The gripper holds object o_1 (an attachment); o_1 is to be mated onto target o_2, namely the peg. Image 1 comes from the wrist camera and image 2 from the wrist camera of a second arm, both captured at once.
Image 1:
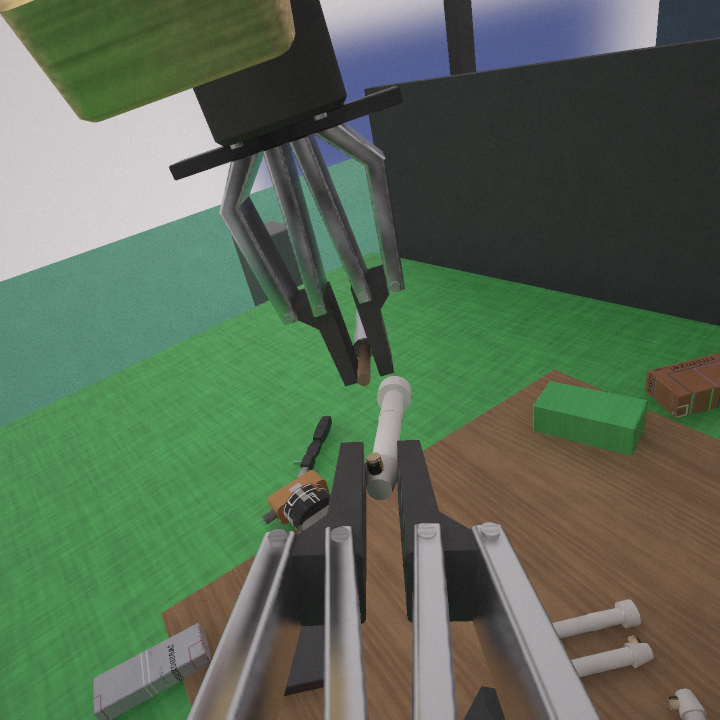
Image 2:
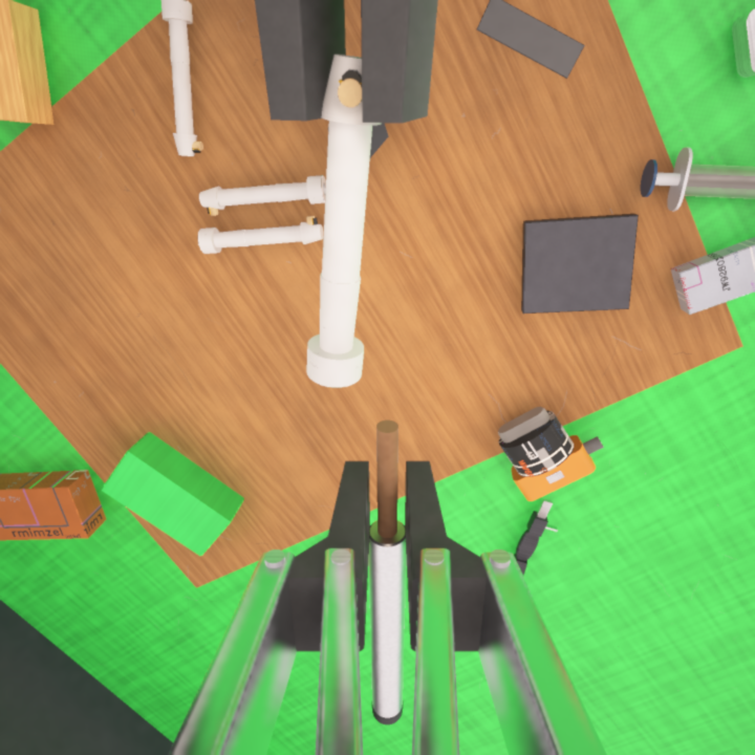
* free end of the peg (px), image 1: [363, 380]
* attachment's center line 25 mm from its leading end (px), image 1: [390, 418]
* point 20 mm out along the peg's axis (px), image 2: [387, 361]
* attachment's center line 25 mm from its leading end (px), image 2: [340, 282]
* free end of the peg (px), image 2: [387, 426]
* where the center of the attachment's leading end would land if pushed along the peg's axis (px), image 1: [393, 375]
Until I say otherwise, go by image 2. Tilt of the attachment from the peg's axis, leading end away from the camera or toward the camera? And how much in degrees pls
2.3 degrees away
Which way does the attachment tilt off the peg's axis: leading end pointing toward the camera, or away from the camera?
away
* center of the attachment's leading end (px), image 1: [395, 390]
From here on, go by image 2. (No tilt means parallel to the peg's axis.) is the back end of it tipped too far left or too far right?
right
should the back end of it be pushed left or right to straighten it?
left
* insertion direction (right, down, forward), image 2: [0.00, 0.86, 0.52]
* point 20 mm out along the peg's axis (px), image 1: [363, 399]
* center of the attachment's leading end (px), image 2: [334, 373]
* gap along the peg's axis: 15 mm
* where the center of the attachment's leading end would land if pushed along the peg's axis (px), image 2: [337, 422]
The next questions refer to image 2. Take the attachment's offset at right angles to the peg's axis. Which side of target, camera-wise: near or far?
Far.
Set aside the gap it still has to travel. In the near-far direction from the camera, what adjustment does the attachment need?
Move it nearer the camera.
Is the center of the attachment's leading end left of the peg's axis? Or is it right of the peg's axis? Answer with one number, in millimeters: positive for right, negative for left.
-14
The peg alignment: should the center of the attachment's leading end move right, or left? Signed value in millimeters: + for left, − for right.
-14
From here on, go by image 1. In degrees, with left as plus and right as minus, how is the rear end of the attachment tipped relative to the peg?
+6.6°
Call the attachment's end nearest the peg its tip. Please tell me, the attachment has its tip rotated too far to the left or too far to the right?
Too far to the right.
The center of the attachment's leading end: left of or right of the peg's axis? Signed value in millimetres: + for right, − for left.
14
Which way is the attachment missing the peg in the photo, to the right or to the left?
It's missing it to the right.
